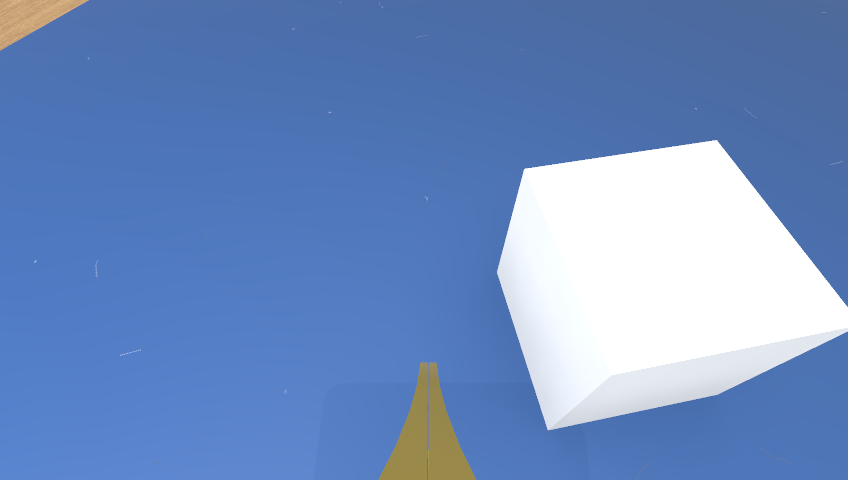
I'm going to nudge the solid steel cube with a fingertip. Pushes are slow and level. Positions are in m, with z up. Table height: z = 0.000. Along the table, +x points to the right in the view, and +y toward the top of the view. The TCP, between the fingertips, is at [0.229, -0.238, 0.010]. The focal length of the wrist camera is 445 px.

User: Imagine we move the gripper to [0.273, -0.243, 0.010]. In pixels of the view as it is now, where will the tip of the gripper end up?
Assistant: [573, 390]

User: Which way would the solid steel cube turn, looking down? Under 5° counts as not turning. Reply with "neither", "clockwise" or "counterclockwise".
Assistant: counterclockwise

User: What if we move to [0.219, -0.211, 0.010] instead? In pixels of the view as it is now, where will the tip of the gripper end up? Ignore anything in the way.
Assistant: [395, 296]

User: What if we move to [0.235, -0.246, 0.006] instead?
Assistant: [445, 405]

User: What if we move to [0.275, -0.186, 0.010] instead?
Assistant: [551, 233]

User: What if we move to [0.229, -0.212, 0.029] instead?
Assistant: [428, 271]
